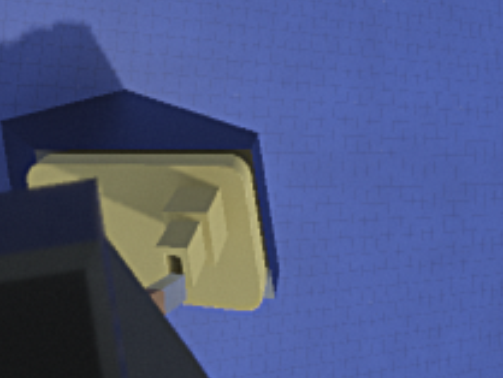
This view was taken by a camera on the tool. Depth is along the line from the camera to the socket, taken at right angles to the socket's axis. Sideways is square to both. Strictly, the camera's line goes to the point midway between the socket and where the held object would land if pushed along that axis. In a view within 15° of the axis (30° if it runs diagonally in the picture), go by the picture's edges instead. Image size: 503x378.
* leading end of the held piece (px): (178, 286)
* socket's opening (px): (174, 267)
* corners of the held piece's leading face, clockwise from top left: (171, 273), (185, 275), (186, 299), (172, 297)
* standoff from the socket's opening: 6.8 mm
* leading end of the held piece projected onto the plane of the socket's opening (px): (187, 268)
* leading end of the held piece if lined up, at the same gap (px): (165, 284)

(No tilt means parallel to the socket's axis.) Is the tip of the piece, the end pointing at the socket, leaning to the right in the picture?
Yes

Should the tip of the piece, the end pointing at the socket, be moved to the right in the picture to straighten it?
No

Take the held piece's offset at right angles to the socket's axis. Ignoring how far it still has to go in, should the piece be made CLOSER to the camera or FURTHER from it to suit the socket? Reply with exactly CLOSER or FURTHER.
FURTHER

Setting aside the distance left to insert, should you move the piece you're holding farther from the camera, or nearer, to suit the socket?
Farther

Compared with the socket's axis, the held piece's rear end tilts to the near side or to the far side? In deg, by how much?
near side, 13°

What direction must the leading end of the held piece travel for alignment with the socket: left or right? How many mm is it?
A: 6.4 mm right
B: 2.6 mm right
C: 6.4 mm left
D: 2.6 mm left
D

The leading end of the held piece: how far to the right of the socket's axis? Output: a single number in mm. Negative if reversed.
2.6

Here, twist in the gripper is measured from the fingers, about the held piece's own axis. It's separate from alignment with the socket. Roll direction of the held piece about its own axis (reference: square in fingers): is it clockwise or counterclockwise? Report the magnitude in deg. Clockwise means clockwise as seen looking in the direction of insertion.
Hard to tell from this view: somewhere between 19° clockwise and 13° counterclockwise. A closer look or another angle would help.

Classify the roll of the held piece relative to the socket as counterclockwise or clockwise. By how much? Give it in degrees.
Unclear from this view: somewhere between 5° clockwise and 26° counterclockwise. A closer look or another angle would help.
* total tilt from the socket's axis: 18°
